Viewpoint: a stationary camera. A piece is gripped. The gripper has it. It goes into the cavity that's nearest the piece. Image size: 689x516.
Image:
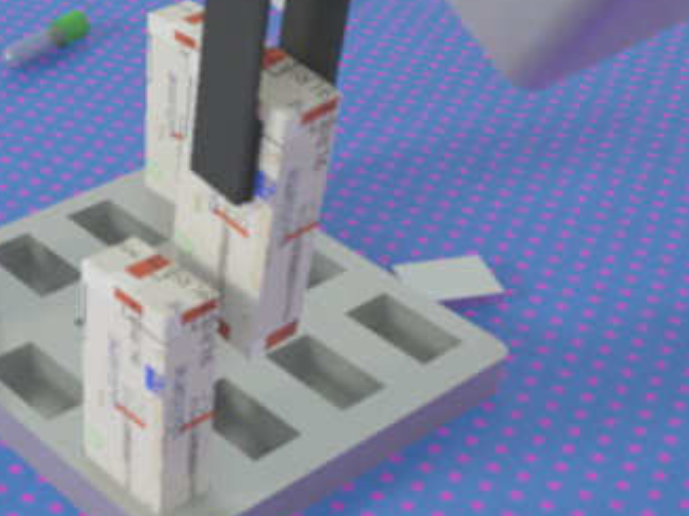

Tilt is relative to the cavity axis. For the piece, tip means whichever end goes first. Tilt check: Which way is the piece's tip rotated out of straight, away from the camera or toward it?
The tip is rotated 8° away from the camera.

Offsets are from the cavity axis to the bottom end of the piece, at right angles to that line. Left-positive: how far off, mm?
4 mm

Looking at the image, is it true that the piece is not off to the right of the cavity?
Yes

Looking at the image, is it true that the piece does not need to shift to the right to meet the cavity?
No

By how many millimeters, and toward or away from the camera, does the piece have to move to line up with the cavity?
5 mm away from the camera.

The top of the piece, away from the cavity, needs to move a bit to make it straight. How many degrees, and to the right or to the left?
3° to the left
